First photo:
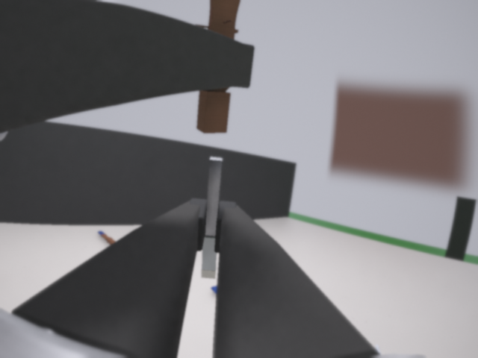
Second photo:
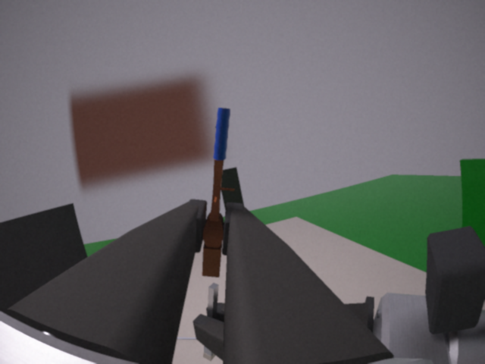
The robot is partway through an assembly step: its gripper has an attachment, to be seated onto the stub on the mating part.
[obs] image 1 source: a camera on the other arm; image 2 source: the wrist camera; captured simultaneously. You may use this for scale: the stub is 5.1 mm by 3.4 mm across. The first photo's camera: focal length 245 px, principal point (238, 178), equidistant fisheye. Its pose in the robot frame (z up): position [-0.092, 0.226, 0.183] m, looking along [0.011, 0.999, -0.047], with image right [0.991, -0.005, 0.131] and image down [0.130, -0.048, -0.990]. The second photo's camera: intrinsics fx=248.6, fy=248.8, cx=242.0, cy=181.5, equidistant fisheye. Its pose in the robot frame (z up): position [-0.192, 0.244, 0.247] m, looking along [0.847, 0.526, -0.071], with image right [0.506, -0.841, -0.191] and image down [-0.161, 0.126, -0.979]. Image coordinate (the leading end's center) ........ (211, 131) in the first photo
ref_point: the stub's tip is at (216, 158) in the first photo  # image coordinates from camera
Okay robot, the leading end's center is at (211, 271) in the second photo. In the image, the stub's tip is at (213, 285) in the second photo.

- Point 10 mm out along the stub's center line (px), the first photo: (218, 136)
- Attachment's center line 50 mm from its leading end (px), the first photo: (223, 10)
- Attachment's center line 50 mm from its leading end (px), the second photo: (218, 176)
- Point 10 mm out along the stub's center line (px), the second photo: (214, 271)
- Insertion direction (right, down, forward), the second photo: [-0.11, 0.96, 0.26]
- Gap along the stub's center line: 12 mm
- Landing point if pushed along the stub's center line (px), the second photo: (210, 288)
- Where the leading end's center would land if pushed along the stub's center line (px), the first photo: (209, 158)

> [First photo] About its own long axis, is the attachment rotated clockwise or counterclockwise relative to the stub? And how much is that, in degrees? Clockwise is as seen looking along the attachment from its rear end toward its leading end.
Counterclockwise, 29°

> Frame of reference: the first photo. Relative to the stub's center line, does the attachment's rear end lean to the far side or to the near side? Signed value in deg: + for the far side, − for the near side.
0

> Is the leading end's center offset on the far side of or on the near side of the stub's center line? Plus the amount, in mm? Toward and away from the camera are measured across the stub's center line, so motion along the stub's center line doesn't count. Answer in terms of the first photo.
0 mm

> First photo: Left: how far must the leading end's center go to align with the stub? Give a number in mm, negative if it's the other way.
-3

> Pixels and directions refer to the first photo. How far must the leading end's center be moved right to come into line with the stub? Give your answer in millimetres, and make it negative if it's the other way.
3
